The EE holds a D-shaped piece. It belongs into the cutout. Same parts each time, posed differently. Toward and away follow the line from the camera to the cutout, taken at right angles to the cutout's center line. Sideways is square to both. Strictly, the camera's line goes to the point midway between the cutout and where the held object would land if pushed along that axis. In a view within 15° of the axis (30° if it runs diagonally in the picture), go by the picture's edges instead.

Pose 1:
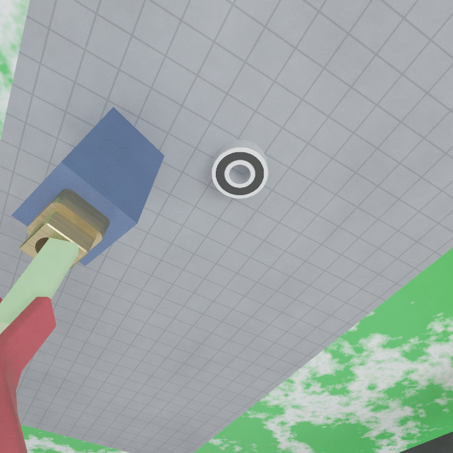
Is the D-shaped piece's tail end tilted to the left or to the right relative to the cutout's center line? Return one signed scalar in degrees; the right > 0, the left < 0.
-1
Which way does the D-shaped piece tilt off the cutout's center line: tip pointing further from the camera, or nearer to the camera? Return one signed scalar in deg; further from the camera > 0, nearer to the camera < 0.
+2
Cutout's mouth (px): [53, 251]
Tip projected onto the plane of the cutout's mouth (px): [63, 246]

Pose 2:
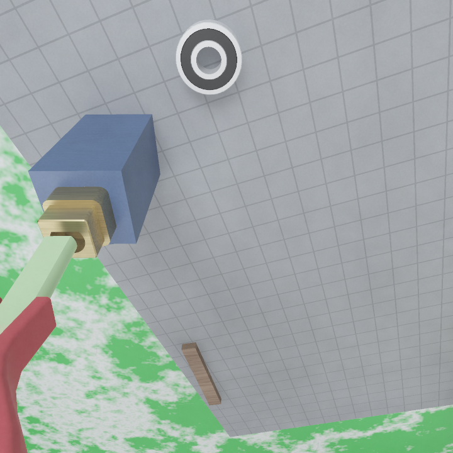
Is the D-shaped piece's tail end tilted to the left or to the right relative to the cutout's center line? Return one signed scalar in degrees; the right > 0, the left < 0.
+1
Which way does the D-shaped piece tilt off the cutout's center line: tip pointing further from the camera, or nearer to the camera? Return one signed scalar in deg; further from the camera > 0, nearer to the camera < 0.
-1
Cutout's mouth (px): [67, 240]
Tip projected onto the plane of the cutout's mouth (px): [66, 234]

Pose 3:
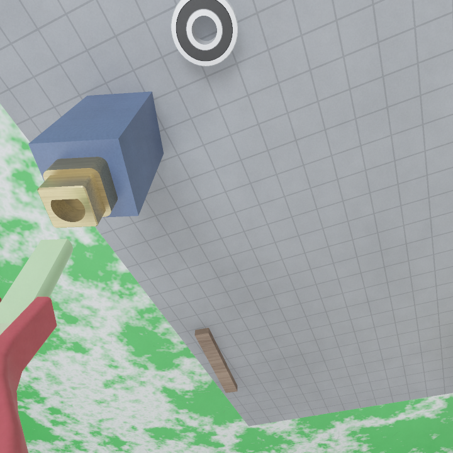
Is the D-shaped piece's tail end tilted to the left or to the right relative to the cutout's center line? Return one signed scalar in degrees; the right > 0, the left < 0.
+2
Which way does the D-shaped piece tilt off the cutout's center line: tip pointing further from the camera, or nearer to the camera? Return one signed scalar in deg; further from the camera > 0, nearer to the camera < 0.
+4
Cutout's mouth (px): [68, 208]
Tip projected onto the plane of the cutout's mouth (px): [71, 224]

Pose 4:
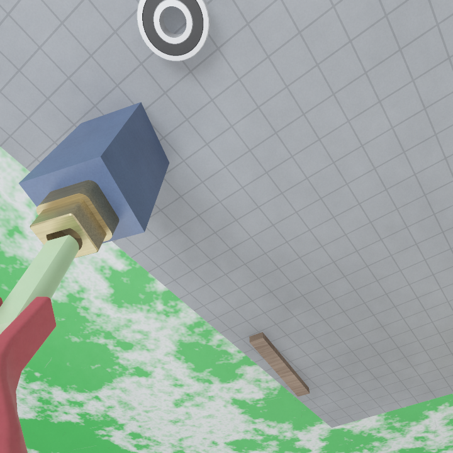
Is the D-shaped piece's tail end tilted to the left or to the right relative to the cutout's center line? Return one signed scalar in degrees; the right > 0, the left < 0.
0
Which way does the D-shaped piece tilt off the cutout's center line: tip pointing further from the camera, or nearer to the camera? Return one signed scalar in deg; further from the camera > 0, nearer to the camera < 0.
0
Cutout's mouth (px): [64, 239]
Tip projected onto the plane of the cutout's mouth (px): [65, 241]

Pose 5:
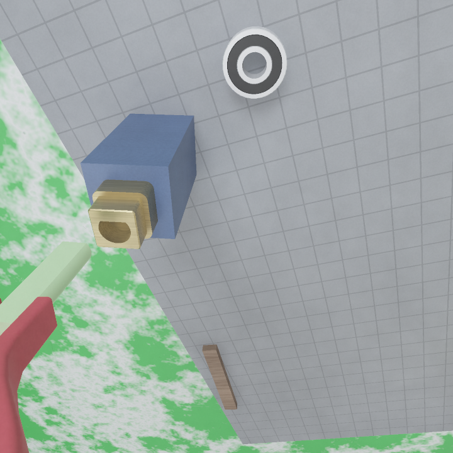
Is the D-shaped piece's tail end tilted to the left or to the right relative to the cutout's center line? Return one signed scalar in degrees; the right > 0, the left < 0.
-6
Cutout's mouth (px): [114, 230]
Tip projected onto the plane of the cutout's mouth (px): [91, 228]

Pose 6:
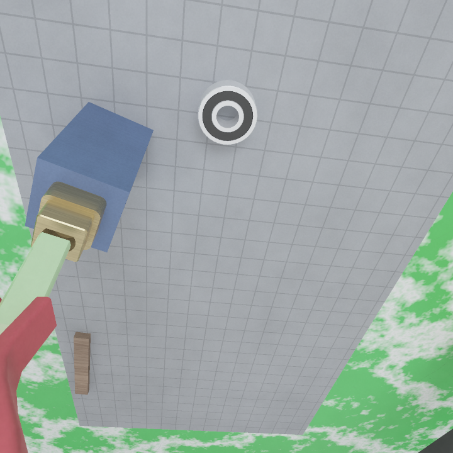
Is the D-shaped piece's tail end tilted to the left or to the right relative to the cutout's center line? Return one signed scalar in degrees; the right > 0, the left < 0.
+3
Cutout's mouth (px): [58, 240]
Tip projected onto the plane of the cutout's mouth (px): [61, 230]

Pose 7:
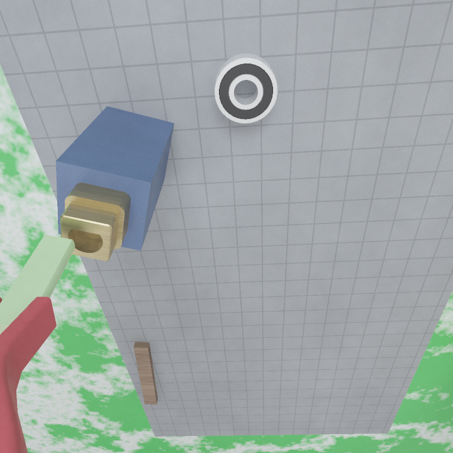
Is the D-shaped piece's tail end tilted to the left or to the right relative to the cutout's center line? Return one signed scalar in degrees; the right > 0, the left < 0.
+2
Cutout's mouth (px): [85, 240]
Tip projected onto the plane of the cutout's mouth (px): [64, 234]

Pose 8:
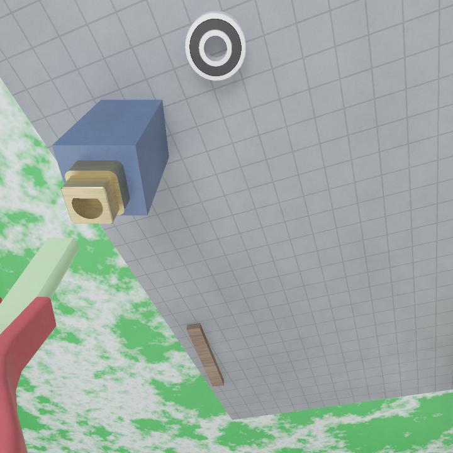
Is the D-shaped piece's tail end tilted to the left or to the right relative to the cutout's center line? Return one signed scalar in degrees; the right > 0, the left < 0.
0
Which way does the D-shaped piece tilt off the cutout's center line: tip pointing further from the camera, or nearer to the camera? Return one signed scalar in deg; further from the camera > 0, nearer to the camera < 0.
0
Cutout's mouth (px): [87, 206]
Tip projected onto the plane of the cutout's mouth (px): [87, 206]
